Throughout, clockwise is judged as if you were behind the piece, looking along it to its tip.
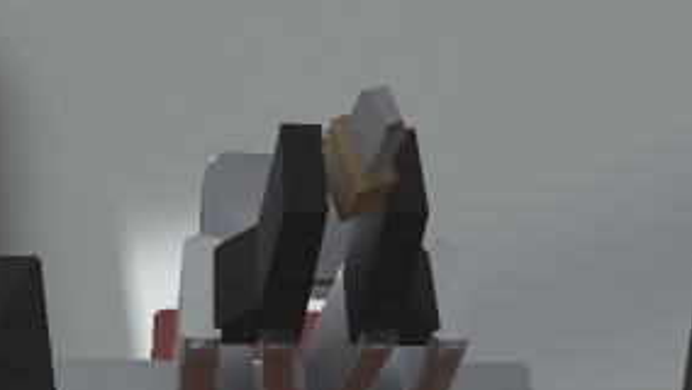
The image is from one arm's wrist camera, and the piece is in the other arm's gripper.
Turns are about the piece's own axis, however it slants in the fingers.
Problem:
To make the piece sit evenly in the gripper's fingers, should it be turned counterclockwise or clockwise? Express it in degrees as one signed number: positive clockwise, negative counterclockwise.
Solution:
-20
